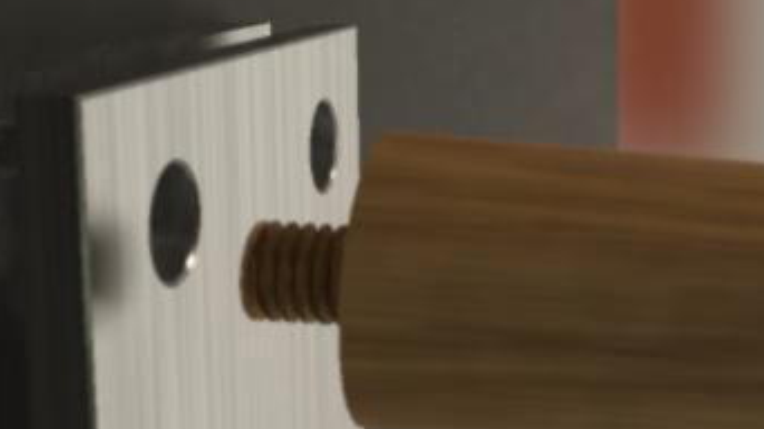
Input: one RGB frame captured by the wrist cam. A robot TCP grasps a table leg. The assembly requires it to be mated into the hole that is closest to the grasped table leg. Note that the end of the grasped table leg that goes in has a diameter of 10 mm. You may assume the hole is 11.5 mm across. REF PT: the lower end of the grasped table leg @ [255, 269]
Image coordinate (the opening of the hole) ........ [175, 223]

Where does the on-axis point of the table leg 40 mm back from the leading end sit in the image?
[674, 296]

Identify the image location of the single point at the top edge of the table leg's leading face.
[260, 219]

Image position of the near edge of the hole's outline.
[150, 221]

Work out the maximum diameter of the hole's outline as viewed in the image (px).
121 px

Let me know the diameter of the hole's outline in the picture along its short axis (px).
48 px

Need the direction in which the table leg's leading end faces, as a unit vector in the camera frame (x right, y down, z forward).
[-1.00, -0.07, 0.00]

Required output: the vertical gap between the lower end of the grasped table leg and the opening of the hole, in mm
7.2 mm

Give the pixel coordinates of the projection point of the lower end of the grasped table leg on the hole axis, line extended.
[252, 225]

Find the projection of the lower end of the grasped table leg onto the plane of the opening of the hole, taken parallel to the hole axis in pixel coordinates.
[180, 267]

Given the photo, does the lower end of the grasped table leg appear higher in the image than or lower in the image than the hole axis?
lower

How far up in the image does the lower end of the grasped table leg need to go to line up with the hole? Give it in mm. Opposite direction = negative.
4.2
